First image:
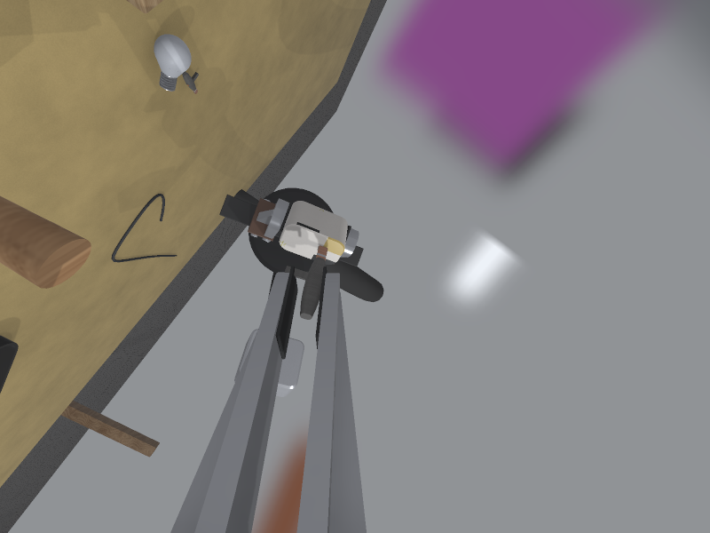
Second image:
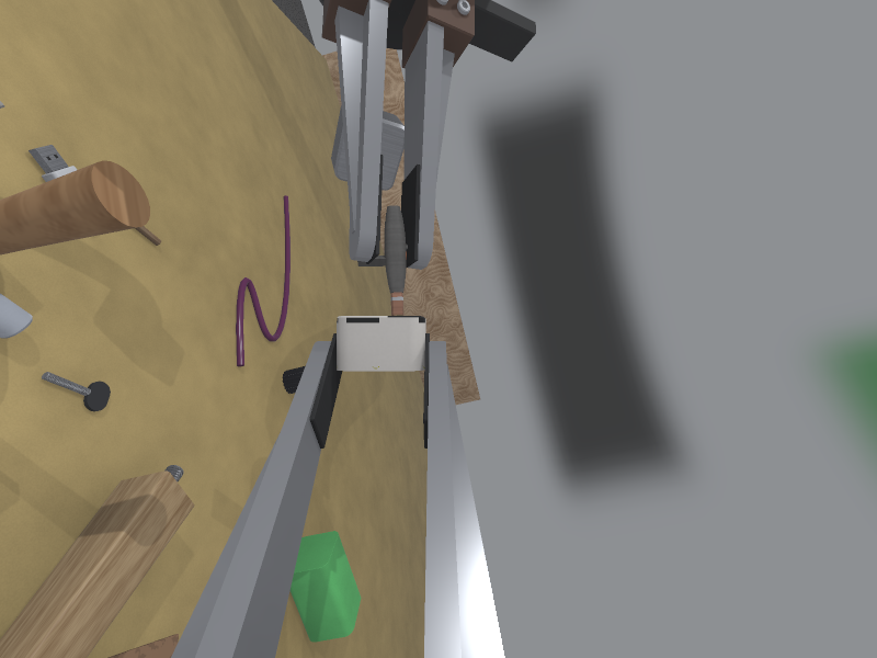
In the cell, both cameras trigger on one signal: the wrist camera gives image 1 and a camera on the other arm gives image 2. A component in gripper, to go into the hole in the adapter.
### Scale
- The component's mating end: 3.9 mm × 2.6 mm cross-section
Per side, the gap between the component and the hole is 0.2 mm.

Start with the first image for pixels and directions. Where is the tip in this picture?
(322, 248)
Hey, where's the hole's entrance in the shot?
(322, 249)
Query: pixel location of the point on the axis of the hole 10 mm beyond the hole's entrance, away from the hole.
(318, 267)
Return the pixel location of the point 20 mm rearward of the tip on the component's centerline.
(313, 285)
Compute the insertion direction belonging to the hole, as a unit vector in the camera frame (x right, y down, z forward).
[0.07, -0.73, 0.68]
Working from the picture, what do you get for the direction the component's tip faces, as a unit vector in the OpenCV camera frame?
[0.11, -0.72, 0.69]
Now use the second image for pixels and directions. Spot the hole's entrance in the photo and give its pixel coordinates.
(397, 317)
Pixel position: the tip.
(397, 315)
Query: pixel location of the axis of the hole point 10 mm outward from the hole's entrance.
(397, 285)
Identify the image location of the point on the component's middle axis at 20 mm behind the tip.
(395, 252)
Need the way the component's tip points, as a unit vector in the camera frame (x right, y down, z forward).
[0.04, 1.00, -0.02]
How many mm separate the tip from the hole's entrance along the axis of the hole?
0.7 mm
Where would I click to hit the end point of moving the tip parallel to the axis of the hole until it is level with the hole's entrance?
(397, 317)
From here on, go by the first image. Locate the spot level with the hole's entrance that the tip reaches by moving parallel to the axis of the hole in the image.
(323, 247)
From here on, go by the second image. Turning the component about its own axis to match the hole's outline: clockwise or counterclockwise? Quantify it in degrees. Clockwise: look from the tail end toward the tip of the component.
Unclear from this view: somewhere between 11° clockwise and 25° counterclockwise. A closer look or another angle would help.
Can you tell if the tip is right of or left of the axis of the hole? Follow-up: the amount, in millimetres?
0.1 mm right
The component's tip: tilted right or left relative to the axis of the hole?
right
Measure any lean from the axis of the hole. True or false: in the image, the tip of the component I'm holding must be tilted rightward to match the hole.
False
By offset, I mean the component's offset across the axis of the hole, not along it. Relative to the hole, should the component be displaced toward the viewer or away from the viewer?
Toward the viewer
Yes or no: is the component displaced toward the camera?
No
